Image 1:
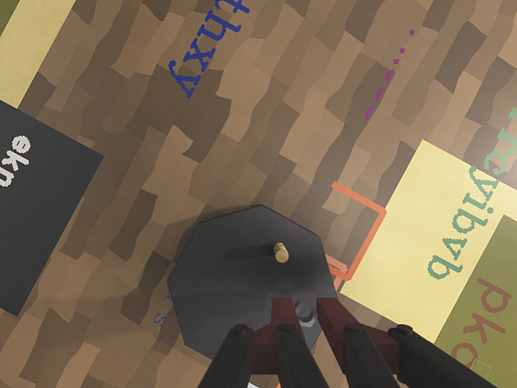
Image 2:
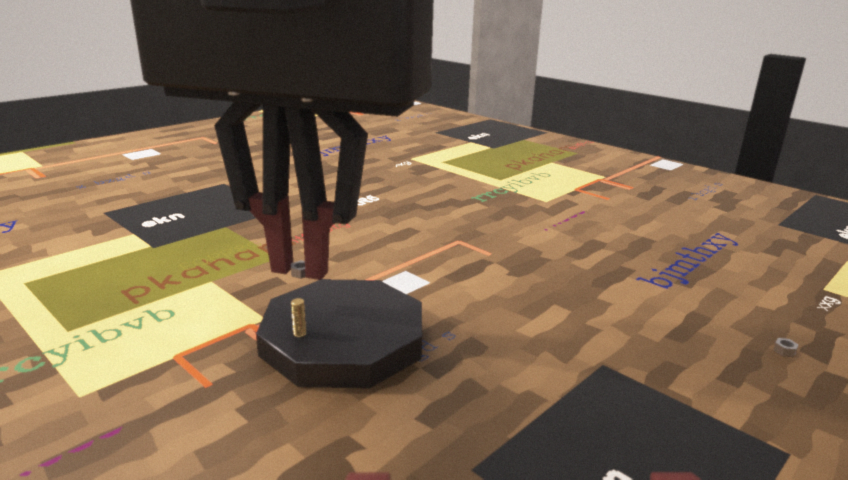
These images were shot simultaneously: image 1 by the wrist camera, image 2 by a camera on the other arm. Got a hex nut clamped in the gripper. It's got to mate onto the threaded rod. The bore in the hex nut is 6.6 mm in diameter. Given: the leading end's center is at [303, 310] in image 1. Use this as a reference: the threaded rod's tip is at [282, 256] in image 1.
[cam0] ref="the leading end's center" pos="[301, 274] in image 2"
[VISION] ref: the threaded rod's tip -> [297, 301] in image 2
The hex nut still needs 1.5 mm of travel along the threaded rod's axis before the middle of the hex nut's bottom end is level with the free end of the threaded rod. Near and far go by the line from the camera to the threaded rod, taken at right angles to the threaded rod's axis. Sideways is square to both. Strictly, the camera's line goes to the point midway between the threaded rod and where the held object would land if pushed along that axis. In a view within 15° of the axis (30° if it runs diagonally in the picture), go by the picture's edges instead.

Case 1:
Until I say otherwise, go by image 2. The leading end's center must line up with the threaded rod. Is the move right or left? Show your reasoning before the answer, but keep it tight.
Leading end at [301, 274], threaded rod at [297, 301]
Gap along the axis ≈ 1.5 mm
Pushed straight on, it lands at [301, 276]
Its miss has a component of 5.4 px right
Scale that way ≈ 2.08 px/mm
Offset = 5.4 / 2.08 = 2.6 mm
=> left
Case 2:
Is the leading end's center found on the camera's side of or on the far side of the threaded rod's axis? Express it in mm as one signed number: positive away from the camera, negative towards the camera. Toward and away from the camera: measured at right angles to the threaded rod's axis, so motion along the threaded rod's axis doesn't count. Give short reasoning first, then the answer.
Image 2: leading end at [301, 274], threaded rod at [297, 301]
Image 1: leading end at [303, 310], threaded rod at [282, 256]
Let g be the gap along the axis, d the offset away from image 2's camera, and s the offset to the right in image 2
s ≈ 2.6 mm
In image 2 it looks 13.6 mm out along the axis: 0.87 g + 0.49 d = 13.6
In image 1 it looks 24.7 mm out along the axis: 0.22 g + 0.97 d + 0.12 s = 24.7
Solving: g = 1.7 mm, d = 24.8 mm
=> 24.8
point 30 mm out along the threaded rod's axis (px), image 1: [289, 275]
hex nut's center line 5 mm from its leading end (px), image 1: [305, 314]
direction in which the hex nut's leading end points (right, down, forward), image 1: [0.00, 0.00, 1.00]
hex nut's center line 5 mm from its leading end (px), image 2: [300, 265]
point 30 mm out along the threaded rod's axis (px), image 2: [293, 243]
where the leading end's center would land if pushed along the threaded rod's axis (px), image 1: [303, 308]
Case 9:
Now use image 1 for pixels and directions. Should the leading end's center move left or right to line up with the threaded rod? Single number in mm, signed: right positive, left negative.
-0.3
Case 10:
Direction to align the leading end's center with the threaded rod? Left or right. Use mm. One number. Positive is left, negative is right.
0.3
